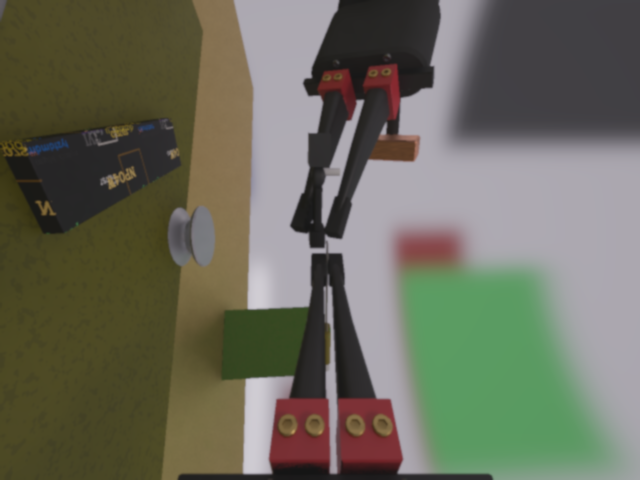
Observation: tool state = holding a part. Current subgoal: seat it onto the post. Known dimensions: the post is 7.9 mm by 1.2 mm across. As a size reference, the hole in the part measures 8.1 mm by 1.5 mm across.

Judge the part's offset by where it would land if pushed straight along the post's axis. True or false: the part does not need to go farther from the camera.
False

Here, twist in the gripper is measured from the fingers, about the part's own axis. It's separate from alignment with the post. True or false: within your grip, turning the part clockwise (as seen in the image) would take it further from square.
False

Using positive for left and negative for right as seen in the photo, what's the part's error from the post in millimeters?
+6 mm

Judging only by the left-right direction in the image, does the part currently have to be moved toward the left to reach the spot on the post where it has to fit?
No

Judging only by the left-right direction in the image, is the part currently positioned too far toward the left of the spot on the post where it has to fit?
Yes

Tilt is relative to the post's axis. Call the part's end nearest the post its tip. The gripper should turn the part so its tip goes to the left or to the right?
So the tip goes to the right.

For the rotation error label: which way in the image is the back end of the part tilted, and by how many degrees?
Right, 2°

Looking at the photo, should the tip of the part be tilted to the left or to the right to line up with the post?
To the right.
